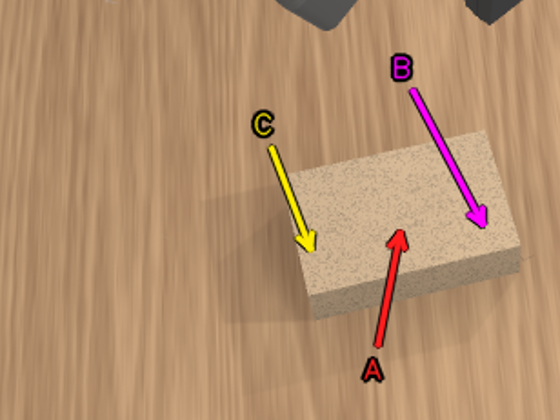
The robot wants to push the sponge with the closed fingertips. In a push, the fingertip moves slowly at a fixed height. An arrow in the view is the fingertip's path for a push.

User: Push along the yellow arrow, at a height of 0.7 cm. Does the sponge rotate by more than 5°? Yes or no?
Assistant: Yes
